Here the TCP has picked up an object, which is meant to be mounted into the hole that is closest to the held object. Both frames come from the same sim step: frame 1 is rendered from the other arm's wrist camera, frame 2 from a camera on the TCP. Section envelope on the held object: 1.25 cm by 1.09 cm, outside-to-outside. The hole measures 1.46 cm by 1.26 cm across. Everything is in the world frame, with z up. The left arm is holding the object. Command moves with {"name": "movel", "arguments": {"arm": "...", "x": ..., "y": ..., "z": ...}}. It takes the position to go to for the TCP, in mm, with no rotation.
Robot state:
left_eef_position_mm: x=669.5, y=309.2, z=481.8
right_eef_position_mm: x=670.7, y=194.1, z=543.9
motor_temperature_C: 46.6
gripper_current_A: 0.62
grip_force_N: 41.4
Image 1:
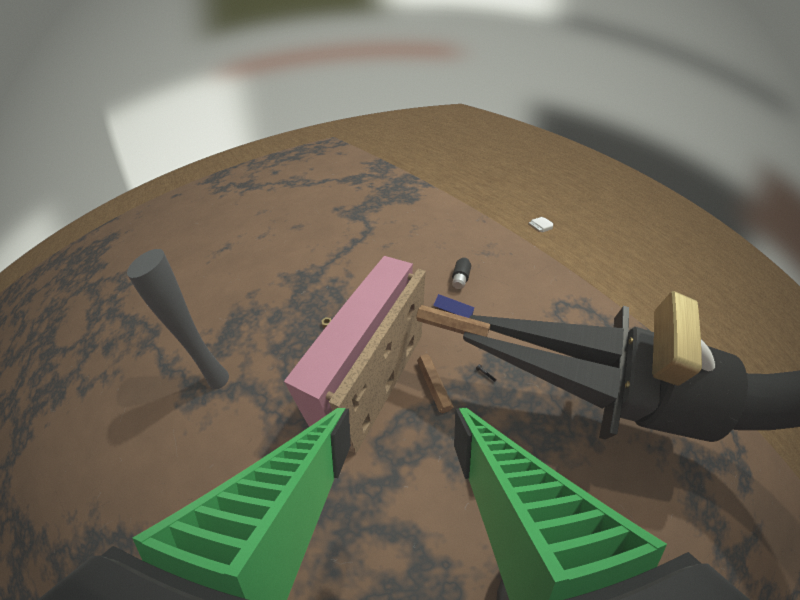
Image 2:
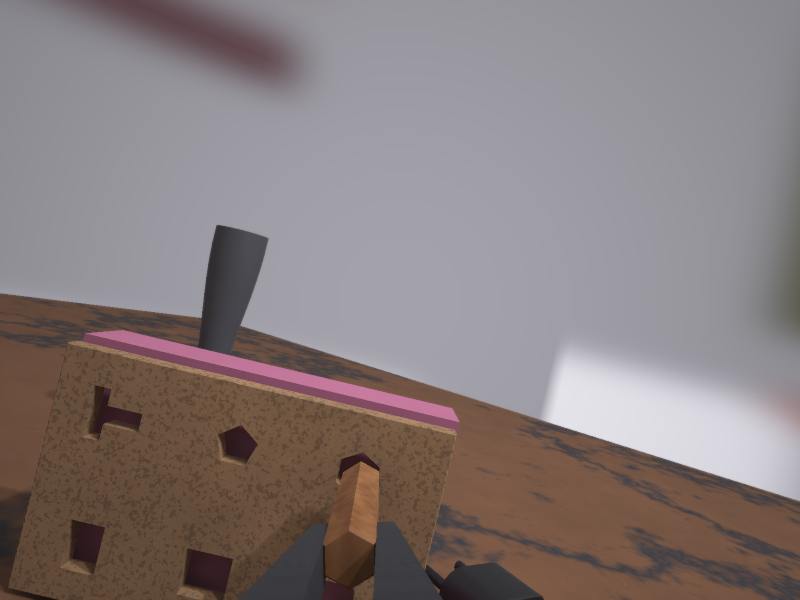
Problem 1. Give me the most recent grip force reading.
41.4 N
